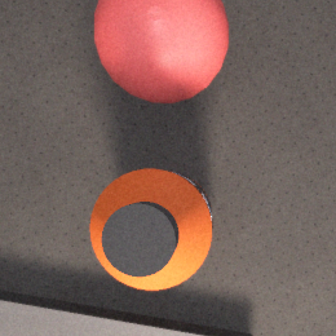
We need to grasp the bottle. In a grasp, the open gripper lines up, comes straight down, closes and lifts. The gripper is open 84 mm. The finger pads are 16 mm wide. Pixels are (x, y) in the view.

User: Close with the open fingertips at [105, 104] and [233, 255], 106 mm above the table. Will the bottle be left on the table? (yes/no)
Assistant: yes
